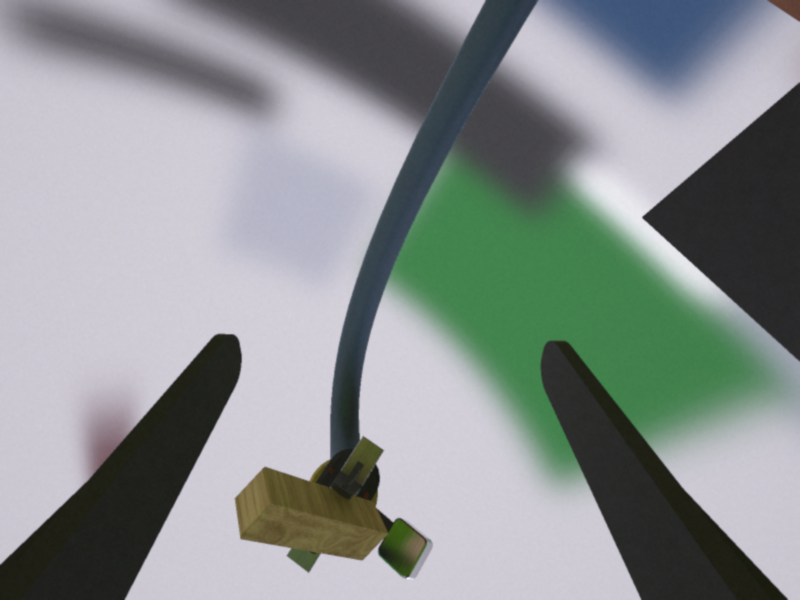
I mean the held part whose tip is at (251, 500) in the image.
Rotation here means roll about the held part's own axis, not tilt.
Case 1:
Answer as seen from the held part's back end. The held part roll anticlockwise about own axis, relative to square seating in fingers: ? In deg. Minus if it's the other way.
21
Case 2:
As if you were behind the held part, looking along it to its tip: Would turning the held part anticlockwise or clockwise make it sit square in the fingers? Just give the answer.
clockwise
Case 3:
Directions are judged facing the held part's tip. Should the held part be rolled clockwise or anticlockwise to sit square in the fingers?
anticlockwise
